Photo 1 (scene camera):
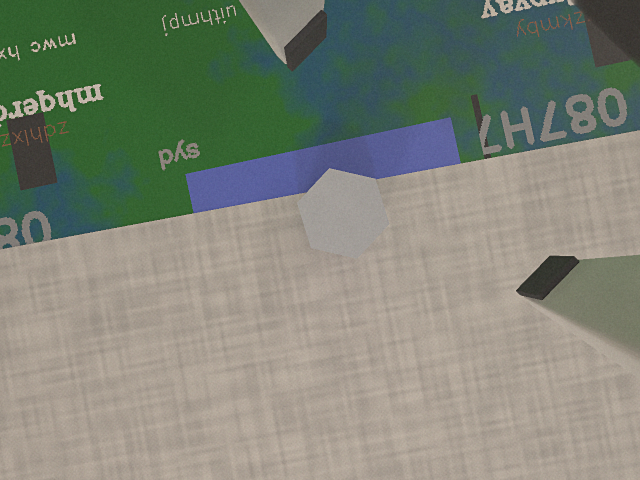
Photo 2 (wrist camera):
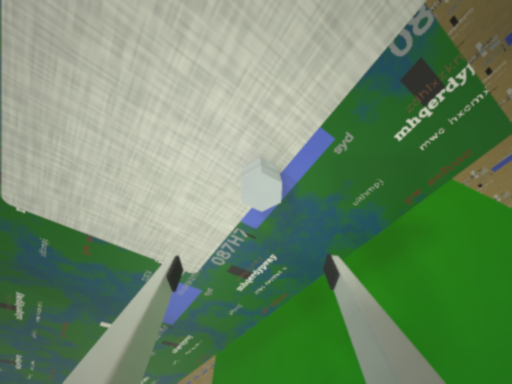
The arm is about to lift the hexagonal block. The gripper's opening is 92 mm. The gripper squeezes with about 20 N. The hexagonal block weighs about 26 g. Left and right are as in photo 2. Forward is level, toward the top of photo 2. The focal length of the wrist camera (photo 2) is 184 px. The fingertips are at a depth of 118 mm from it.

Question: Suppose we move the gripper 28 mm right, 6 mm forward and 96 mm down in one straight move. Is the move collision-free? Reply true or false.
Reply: false

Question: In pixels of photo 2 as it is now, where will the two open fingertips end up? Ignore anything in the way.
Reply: (236, 182) and (321, 182)

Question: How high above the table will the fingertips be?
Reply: -16 mm

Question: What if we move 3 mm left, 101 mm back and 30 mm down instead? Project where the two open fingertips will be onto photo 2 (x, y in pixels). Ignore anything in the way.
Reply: (207, 301) and (293, 300)

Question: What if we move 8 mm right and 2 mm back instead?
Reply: (193, 264) and (335, 262)
